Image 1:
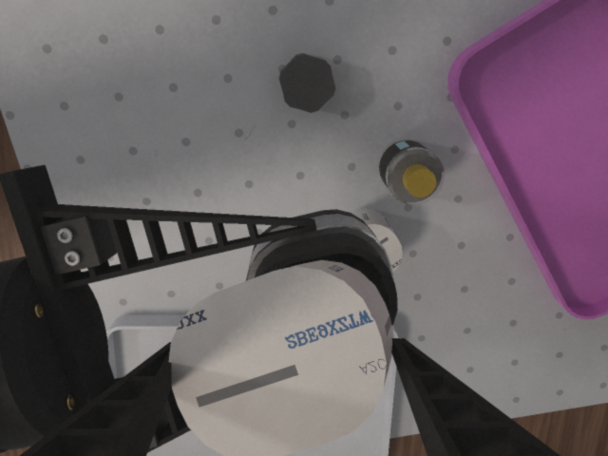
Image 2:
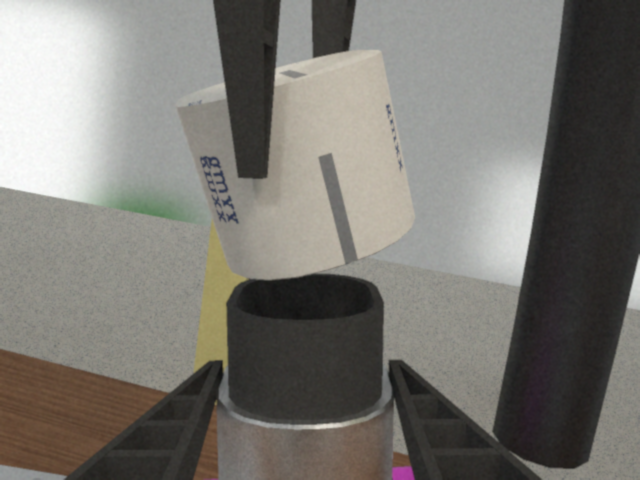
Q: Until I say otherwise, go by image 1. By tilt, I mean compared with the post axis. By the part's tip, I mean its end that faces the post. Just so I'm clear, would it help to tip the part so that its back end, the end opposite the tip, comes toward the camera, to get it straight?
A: No
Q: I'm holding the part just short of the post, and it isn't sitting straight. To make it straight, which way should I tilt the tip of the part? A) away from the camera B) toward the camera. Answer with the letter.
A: B
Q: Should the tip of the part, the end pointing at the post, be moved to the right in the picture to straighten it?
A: No
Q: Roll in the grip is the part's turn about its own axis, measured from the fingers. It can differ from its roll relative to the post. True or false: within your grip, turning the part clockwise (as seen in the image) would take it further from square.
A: False
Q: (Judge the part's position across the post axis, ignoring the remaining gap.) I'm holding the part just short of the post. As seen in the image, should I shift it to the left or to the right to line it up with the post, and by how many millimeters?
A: To the right, 7 mm
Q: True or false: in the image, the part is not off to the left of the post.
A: False
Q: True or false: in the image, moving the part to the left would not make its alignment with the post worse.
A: False
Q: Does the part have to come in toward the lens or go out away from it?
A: in
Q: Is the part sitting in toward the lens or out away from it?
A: out
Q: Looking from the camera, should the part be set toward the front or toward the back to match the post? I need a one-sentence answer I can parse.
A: It should be set toward the front.
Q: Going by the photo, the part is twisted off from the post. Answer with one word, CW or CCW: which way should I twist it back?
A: CW
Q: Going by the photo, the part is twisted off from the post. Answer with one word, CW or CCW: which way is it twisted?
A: CCW
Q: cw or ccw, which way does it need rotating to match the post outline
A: cw
